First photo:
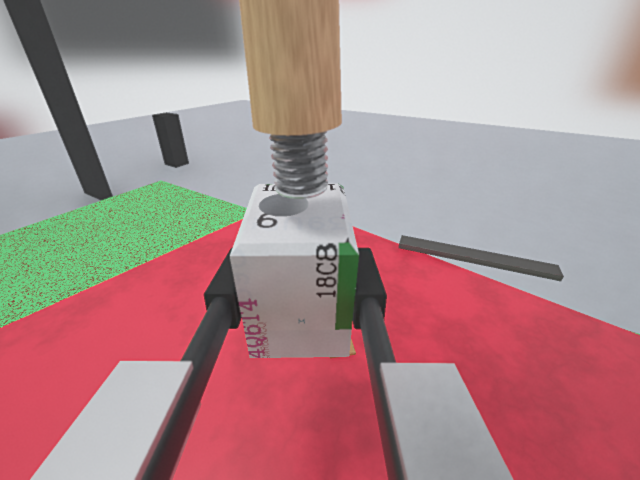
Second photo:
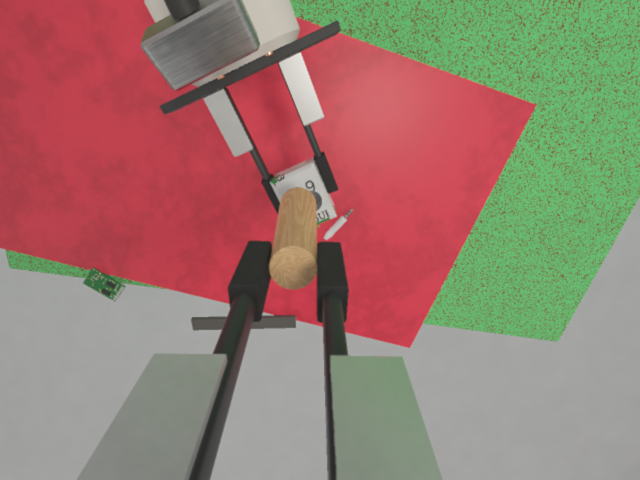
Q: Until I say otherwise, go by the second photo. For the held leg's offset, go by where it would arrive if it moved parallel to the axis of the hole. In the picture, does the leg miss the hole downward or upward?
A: It misses upward in the picture.
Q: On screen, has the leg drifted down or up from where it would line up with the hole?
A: Up
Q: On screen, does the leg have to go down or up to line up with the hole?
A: Down
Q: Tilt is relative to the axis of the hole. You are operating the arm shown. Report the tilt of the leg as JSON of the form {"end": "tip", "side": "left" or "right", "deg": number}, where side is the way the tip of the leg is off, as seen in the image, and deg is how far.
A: {"end": "tip", "side": "left", "deg": 2}
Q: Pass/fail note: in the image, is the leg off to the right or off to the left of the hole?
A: Off to the left
